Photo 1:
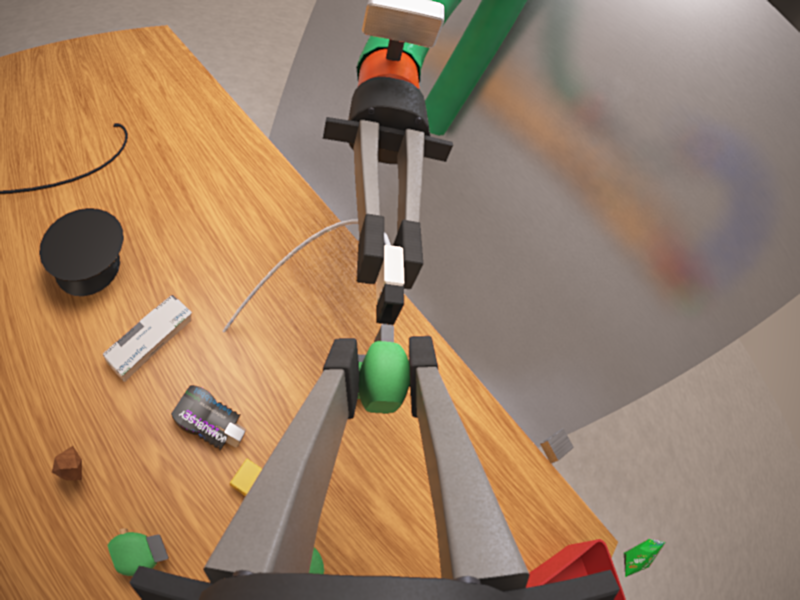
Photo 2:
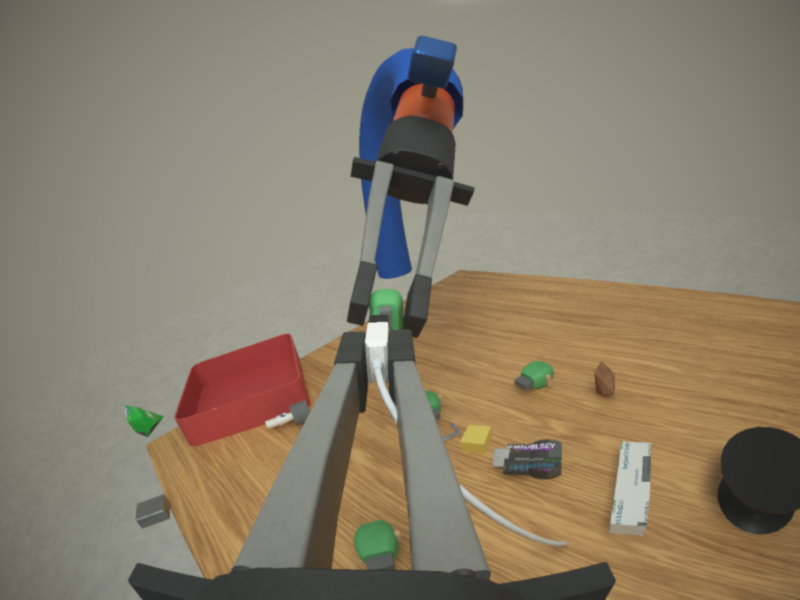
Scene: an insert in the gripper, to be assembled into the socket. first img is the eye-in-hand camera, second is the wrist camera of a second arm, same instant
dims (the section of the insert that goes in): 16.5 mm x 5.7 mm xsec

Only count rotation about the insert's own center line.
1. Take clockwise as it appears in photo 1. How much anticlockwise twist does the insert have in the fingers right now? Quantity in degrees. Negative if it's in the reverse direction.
-16
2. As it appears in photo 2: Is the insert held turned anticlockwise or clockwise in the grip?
Anticlockwise
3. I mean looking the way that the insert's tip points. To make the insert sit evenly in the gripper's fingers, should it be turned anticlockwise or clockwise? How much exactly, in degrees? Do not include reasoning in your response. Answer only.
Anticlockwise, 16 degrees
